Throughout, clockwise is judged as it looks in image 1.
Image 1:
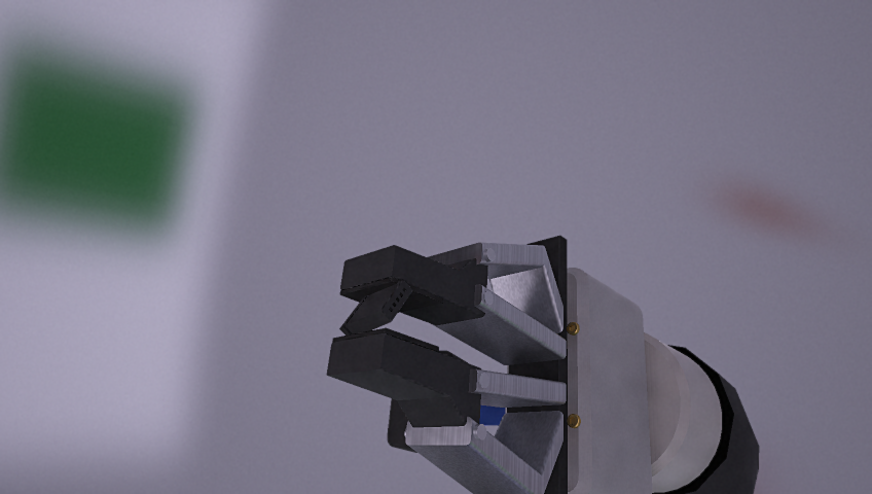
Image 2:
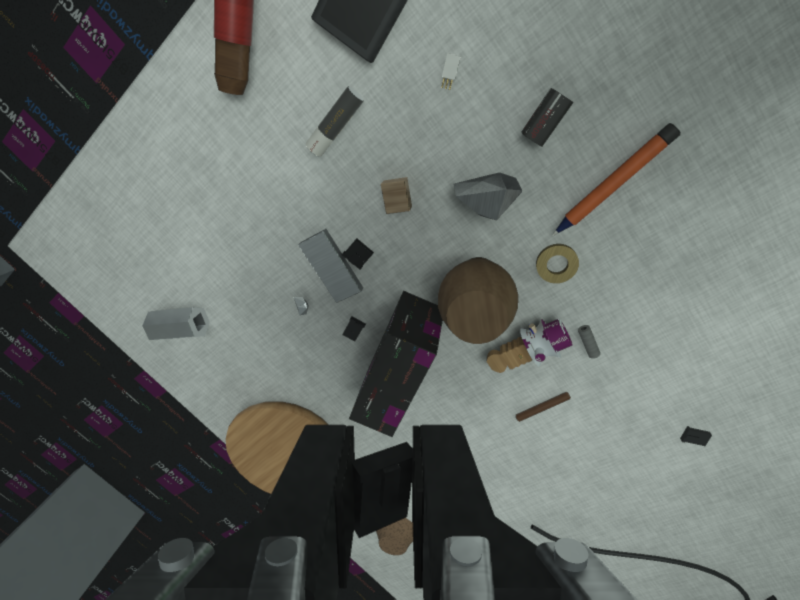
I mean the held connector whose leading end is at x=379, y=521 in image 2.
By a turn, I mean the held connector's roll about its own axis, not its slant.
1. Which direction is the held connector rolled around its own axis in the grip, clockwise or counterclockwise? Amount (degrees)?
clockwise, 31°
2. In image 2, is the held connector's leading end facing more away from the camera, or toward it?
away
